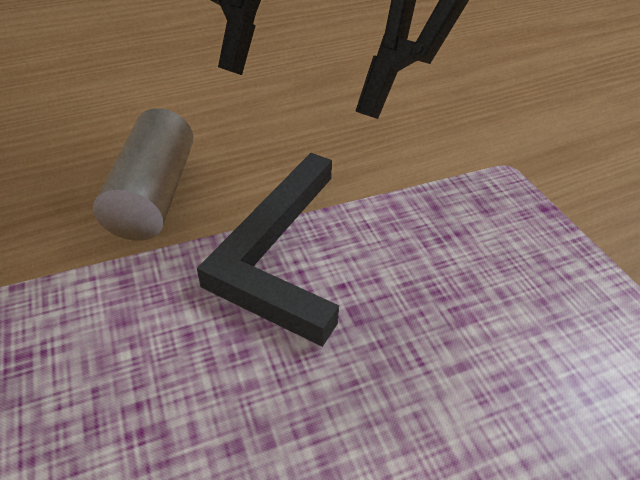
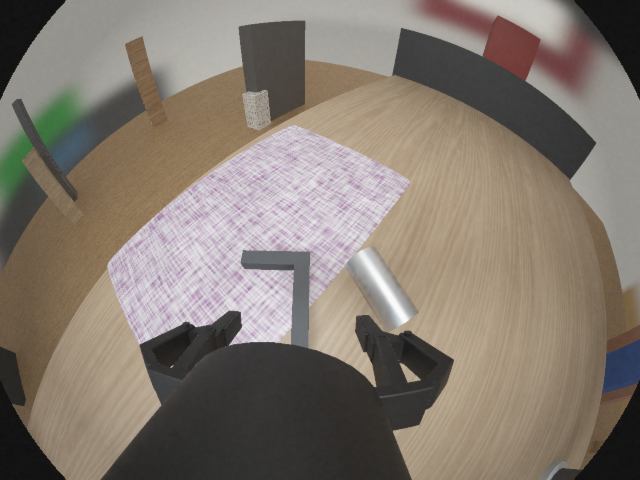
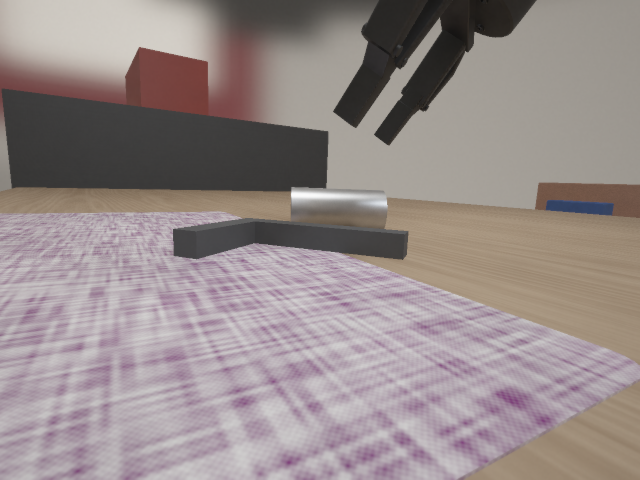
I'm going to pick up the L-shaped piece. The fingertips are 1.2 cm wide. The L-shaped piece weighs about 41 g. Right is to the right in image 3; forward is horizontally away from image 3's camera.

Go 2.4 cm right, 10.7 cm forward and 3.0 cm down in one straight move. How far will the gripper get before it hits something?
All the way
